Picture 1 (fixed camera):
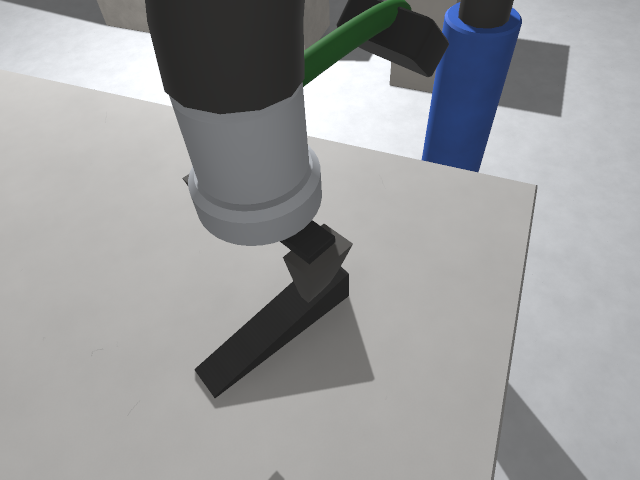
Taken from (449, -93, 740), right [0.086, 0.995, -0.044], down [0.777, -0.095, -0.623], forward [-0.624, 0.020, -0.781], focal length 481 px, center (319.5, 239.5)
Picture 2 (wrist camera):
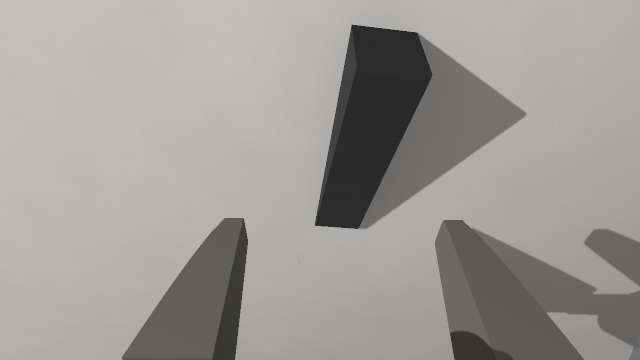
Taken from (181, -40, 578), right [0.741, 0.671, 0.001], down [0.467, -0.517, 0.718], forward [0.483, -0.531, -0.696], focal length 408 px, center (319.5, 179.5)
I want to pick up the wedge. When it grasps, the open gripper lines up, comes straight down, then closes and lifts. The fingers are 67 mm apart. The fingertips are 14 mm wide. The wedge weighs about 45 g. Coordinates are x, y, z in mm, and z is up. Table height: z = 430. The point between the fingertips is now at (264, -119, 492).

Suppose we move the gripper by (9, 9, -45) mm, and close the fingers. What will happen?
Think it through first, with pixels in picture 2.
Open fingertips: (288, 142) and (446, 144)
Their height above the table: 17 mm
Way in: clear.
The fingers overlap it by 5 mm from their tips.
Width at the pads: 26 mm
Once gripped, the pads press on it about 5° from head-on.
Weight: about 45 g
Center of mass: (363, 134), 1 mm horizontally from the middle of where it's gripped
The pads can hold that.
Answer: It's held firmly, and lifts cleanly.

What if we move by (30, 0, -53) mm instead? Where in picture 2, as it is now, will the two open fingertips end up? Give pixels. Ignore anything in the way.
(312, 165) and (453, 166)

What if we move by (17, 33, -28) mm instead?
(345, 146) and (525, 148)
